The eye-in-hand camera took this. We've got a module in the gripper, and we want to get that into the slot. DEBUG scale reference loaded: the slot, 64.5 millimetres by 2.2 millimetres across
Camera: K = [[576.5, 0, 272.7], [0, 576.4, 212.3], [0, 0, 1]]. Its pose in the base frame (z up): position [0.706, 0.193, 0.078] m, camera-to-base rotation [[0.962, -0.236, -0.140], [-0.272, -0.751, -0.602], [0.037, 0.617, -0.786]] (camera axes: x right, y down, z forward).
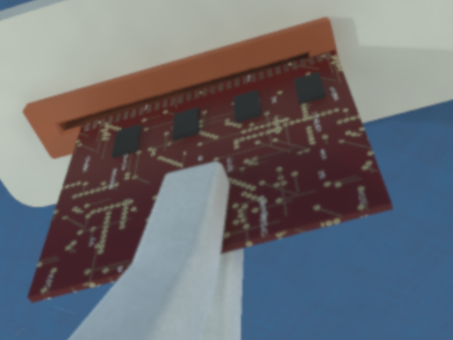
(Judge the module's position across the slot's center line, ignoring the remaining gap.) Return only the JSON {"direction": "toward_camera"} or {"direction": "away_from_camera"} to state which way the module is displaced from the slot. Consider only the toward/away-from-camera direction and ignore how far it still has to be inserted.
{"direction": "toward_camera"}

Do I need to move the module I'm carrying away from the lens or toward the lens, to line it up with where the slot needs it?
I need to move it away from the lens.

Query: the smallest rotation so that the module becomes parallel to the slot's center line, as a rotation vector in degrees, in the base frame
[-3, -2, 0]

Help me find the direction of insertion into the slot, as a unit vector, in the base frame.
[0.00, 0.00, -1.00]

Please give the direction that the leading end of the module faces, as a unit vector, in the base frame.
[-0.03, 0.06, -1.00]

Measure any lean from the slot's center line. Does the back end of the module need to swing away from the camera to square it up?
No

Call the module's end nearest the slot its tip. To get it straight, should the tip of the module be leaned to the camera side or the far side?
Lean it 2° to the far side.

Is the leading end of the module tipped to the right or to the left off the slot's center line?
Left
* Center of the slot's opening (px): (181, 94)
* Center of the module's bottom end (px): (206, 90)
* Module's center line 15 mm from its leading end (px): (205, 123)
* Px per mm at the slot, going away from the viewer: 3.7
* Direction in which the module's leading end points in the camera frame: [-0.08, -0.65, 0.75]
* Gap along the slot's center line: 1 mm
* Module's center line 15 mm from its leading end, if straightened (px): (202, 121)
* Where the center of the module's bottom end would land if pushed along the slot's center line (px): (206, 88)
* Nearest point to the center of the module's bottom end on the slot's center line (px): (180, 96)
